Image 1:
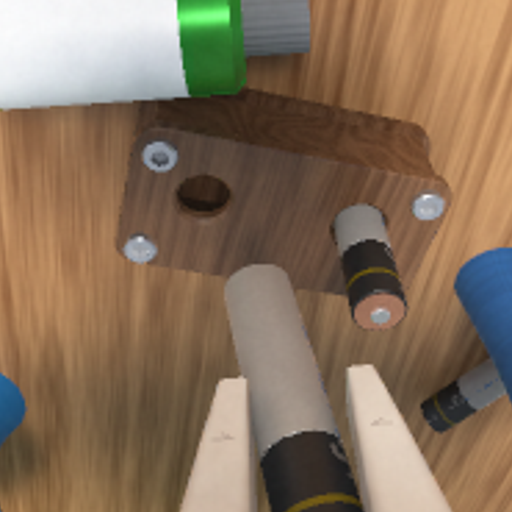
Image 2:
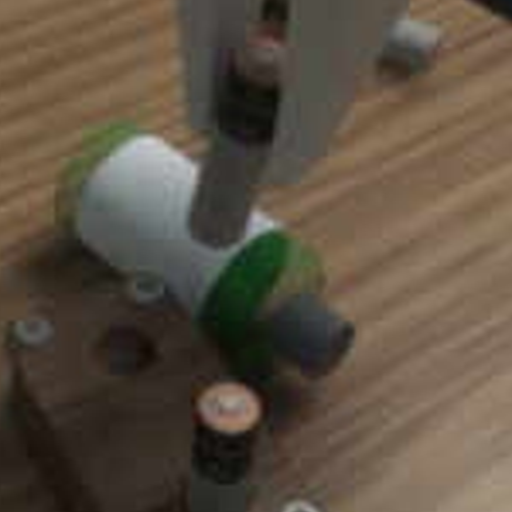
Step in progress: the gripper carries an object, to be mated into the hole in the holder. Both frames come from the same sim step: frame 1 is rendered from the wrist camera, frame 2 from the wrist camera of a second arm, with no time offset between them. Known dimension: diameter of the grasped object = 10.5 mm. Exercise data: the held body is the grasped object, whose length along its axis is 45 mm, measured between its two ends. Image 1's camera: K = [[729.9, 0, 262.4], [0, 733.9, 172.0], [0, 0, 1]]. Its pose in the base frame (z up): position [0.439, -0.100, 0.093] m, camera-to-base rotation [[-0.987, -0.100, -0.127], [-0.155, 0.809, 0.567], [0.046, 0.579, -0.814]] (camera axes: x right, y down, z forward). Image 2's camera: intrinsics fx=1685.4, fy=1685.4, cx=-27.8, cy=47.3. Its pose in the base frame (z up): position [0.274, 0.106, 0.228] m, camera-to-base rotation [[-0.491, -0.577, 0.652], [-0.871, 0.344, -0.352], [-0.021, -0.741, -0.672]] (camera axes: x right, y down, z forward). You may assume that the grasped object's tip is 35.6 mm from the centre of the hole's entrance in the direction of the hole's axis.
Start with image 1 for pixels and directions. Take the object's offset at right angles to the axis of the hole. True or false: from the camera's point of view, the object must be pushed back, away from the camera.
True
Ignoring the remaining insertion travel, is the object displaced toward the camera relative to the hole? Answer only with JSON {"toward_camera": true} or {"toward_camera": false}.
{"toward_camera": true}
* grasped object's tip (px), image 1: (256, 287)
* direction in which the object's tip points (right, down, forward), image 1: [-0.20, -0.58, 0.79]
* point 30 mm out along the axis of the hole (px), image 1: (200, 308)
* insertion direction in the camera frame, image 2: [0.02, 0.74, 0.67]
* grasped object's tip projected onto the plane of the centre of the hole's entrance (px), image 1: (249, 157)
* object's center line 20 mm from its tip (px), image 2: (236, 155)
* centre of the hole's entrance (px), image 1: (203, 199)
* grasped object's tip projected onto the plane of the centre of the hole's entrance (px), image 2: (201, 353)
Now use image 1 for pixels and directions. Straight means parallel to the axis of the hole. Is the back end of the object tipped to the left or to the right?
right
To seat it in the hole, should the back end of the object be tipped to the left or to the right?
left
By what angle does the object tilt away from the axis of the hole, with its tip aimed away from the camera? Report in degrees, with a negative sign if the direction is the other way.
-1
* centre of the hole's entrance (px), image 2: (127, 349)
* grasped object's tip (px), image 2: (215, 225)
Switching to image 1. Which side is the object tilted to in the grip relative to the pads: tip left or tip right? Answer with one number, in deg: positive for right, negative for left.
-9
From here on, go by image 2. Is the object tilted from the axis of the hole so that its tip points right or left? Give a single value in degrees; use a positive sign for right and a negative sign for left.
-6
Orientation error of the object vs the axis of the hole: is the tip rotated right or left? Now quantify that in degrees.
6 deg left
